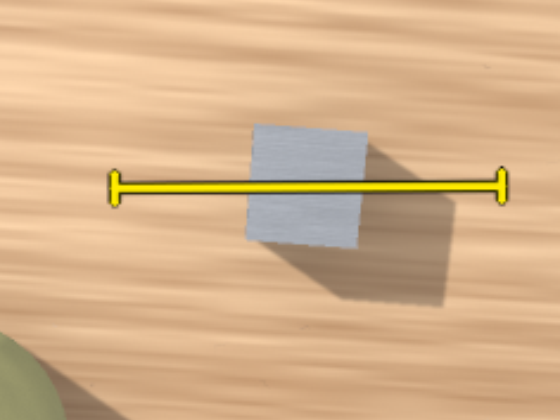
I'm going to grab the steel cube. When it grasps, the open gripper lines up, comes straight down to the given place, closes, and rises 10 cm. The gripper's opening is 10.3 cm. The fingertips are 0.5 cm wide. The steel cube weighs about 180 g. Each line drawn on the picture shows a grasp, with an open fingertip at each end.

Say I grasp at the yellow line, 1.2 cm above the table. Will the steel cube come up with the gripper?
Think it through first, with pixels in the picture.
Open fingertips: (114, 188) and (501, 186)
Way in: clear.
The fingers overlap it by 1.6 cm from their tips.
Width at the pads: 2.8 cm
Once gripped, the pads press on it head-on.
Weight: about 180 g
Center of mass: (303, 185), 0.1 cm horizontally from the middle of where it's gripped
The pads can hold that.
Answer: Yes
